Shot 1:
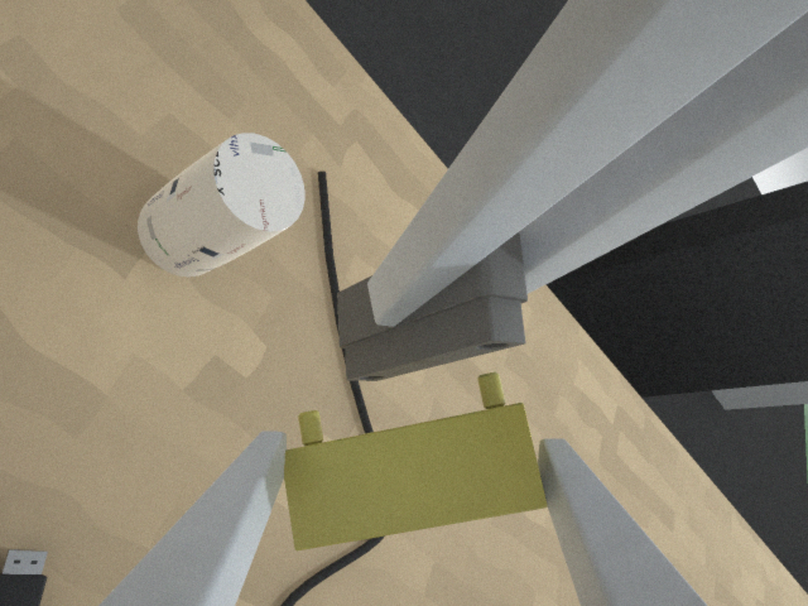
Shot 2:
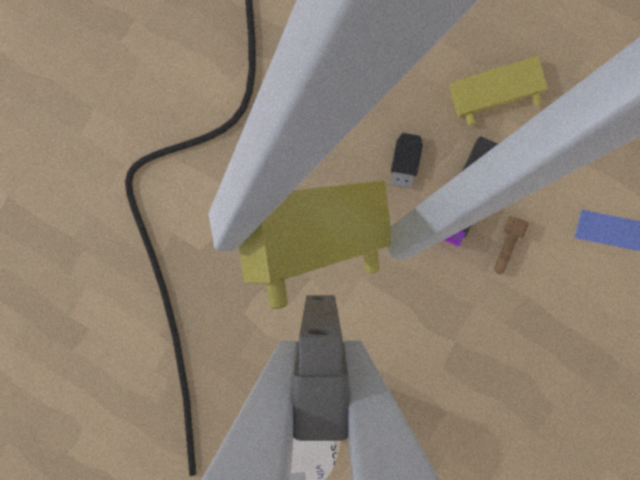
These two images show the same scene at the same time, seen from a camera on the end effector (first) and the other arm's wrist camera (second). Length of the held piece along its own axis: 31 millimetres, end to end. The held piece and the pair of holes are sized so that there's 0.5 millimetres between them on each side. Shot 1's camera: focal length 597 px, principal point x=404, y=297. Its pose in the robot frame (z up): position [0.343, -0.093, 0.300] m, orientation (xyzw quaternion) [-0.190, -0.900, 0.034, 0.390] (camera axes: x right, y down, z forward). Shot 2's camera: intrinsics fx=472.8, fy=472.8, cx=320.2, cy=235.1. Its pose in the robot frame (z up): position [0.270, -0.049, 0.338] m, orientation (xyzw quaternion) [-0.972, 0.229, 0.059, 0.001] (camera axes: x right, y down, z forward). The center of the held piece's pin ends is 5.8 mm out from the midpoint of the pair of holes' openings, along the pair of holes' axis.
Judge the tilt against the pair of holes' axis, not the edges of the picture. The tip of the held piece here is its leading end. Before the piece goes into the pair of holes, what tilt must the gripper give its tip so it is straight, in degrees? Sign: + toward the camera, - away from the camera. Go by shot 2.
+2°
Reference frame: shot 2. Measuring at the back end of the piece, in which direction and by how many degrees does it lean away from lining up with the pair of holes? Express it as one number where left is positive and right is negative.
+8°
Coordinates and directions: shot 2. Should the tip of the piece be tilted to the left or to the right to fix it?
The tip should be tilted to the left.
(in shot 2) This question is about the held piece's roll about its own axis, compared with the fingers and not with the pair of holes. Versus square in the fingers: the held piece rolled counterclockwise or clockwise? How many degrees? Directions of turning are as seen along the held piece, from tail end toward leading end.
11° counterclockwise
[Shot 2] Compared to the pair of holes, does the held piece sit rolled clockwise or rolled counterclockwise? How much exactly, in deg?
41° clockwise
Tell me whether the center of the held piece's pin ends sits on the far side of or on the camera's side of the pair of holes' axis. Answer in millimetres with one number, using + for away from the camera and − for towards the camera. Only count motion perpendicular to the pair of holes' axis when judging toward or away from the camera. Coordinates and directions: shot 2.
+7.8
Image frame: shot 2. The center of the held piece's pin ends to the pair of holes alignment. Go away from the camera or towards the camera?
Towards
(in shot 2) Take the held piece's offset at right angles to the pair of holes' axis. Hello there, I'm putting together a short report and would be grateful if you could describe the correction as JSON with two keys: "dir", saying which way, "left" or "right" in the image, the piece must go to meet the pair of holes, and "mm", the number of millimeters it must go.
{"dir": "left", "mm": 3.2}
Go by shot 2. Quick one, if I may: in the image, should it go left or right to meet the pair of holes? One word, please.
left
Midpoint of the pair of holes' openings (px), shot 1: x=424, y=364
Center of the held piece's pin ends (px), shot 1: x=395, y=393
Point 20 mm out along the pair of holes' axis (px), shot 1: x=431, y=452
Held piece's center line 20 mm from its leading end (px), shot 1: x=412, y=478
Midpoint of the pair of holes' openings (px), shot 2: x=320, y=311
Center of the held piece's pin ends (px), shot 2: x=331, y=287
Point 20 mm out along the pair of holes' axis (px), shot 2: x=320, y=242
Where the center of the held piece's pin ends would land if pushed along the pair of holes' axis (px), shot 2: x=331, y=306
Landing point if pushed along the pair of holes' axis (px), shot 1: x=394, y=368
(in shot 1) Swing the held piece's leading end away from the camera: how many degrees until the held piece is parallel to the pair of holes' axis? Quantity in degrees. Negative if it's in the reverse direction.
+3
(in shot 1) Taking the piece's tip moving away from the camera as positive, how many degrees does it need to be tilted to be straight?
3°
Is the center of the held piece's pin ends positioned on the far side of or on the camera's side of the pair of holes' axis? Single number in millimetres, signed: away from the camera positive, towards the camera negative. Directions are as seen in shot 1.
+4.1
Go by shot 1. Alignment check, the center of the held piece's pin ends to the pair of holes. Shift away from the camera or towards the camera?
Towards
